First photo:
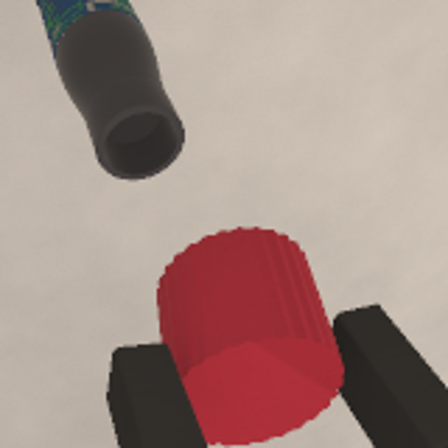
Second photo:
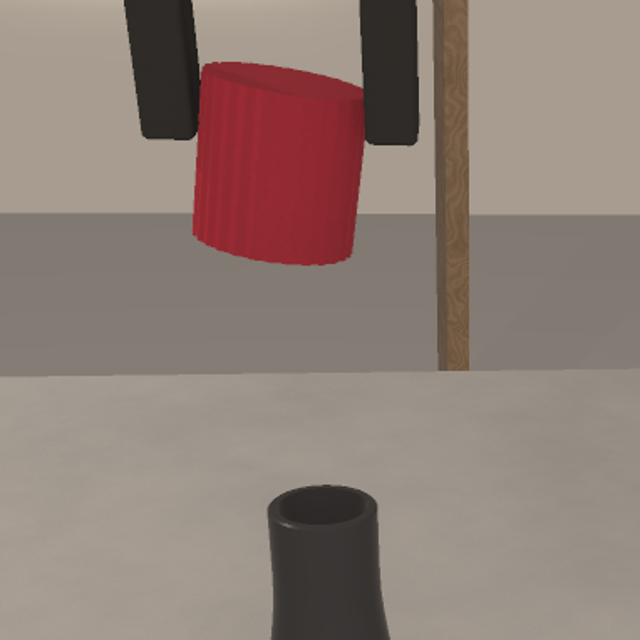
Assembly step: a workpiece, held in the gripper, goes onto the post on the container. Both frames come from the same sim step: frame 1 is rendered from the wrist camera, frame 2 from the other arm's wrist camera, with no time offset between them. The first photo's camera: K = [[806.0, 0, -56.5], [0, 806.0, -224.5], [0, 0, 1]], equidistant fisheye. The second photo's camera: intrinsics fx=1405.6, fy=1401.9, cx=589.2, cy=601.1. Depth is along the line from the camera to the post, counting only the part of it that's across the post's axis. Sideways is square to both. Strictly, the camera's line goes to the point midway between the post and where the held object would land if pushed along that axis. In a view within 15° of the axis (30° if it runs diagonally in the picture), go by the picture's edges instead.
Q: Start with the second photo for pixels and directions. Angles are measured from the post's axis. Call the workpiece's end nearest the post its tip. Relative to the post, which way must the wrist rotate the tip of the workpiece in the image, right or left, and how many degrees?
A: Right, 9 degrees
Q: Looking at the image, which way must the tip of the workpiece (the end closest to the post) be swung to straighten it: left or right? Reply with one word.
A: right
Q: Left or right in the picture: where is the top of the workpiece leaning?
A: Right
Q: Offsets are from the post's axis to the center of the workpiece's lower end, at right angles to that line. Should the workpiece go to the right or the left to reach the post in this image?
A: The right
